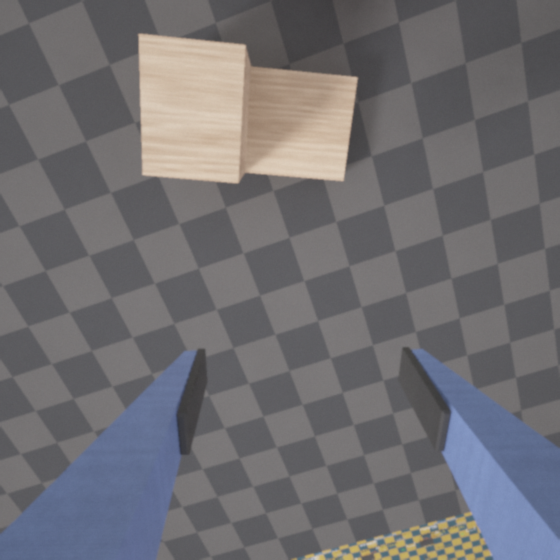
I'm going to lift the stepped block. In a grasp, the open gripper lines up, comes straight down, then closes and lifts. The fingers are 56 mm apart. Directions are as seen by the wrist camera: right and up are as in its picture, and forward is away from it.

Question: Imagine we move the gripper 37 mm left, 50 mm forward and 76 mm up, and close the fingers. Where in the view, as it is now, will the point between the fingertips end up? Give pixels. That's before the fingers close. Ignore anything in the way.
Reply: (207, 155)

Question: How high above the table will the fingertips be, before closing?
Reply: 35 mm

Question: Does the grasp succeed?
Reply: Yes

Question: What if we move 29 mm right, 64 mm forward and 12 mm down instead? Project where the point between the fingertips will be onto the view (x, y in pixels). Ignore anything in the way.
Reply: (360, 361)

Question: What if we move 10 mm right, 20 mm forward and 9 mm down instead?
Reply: (330, 379)

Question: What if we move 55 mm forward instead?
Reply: (296, 337)

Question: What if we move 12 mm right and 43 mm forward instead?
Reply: (327, 341)

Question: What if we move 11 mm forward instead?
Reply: (301, 356)

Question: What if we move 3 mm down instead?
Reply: (303, 375)

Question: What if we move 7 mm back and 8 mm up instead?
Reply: (305, 340)

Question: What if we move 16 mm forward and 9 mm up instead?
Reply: (300, 326)
